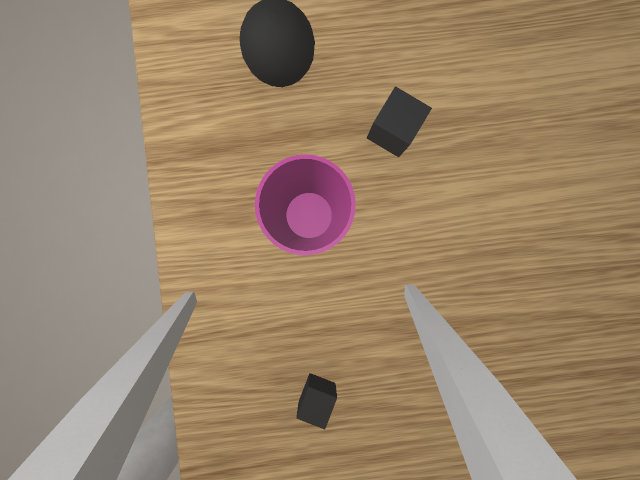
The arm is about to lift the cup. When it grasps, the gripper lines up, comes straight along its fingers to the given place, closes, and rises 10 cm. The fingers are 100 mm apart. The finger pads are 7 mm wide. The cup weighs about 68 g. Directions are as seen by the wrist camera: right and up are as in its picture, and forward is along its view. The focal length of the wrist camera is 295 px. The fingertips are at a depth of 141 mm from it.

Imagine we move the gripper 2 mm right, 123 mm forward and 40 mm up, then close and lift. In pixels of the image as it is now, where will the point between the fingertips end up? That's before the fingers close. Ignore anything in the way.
[311, 223]

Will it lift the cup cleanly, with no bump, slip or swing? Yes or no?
Yes

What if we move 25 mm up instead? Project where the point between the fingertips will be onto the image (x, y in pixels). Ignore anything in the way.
[300, 240]

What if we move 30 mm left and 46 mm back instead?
[196, 318]

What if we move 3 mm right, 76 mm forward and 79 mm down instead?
[310, 381]

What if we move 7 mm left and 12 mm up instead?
[284, 267]
